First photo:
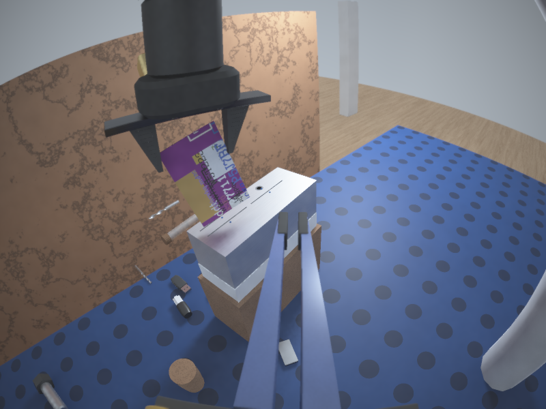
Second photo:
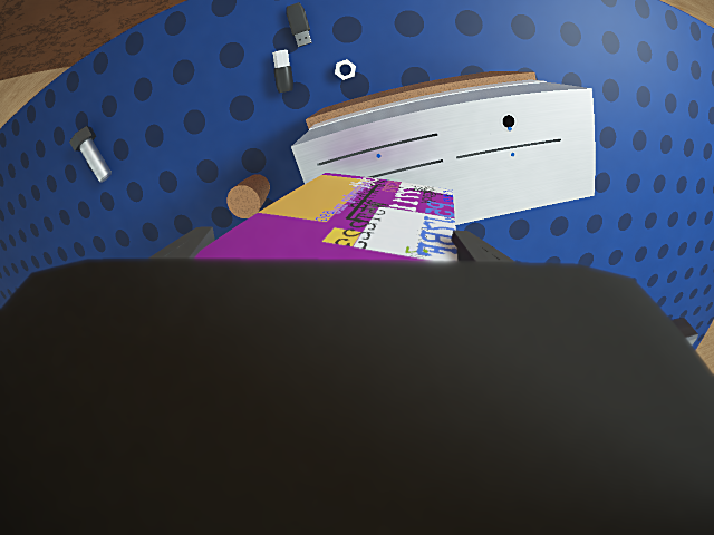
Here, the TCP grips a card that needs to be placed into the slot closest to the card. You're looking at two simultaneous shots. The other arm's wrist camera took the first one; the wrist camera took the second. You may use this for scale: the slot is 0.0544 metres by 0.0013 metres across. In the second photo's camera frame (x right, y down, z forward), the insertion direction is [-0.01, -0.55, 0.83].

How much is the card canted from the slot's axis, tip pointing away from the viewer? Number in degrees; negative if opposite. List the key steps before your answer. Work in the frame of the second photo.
Tip at x=387, y=180
50 mm back along its center line: x=356, y=219
If it were straight, that would be at x=396, y=236
The difference has a component of 20.5 px toward the viewer
At about 3.29 px/mm, that's 20.5 / 3.29 = 6.2 mm
Its back end leans asin(6.2 / 50) = 7° that way, so its tip points away from the viewer
So: 7
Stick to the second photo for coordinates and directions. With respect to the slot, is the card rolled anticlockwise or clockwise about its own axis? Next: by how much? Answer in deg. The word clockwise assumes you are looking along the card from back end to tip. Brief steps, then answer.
Across its tip, its midline runs from x=328, y=173 to x=449, y=190
Matched to the slot, that would run from x=331, y=192 to x=448, y=169
So it's rolled about 20° clockwise
So: 20 degrees clockwise
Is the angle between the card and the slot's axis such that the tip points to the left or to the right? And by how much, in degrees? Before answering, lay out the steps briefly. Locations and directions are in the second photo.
Tip at x=387, y=180
50 mm back along its center line: x=356, y=219
If it were straight, that would be at x=396, y=236
The difference has a component of 37.1 px to the left
At about 3.66 px/mm, that's 37.1 / 3.66 = 10.1 mm
Its back end leans asin(10.1 / 50) = 12° that way, so its tip points to the right
So: 12 degrees right
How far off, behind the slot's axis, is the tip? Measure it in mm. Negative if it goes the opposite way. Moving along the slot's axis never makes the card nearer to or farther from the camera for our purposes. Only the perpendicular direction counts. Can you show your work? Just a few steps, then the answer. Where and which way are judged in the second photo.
The second photo: tip at x=387, y=180, slot at x=383, y=174
The first photo: tip at x=227, y=211, slot at x=228, y=220
Let g be the gap along the axis, d the offset away from the second photo's camera, and s the offset to the right in the second photo
s ≈ 1.2 mm
In the second photo it looks 2.9 mm out along the axis: 0.29 g + 0.96 d - 0.01 s = 2.9
In the first photo it looks 8.9 mm out along the axis: 0.78 g - 0.54 d + 0.31 s = 8.9
Solving: g = 10.8 mm, d = -0.2 mm
So: -0.2
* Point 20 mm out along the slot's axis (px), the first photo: x=224, y=204
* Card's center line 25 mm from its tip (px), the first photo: x=216, y=192
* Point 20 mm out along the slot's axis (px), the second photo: x=385, y=188
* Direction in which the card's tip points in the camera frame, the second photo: [0.21, -0.46, 0.86]
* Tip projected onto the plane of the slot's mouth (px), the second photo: x=386, y=173
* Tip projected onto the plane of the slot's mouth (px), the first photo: x=228, y=220
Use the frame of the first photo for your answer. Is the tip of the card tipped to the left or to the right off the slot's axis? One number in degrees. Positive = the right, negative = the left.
14
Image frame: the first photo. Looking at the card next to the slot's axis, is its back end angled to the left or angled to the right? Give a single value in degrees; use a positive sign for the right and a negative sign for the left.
-14
